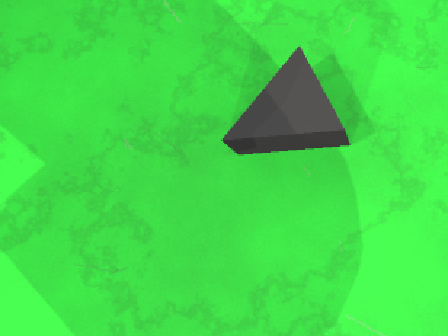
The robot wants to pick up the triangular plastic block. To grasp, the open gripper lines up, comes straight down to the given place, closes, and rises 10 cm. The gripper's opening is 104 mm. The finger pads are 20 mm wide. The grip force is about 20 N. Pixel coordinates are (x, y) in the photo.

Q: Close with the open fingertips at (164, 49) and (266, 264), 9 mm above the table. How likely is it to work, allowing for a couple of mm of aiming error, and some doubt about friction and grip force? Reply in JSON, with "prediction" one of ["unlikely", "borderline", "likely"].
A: {"prediction": "borderline"}
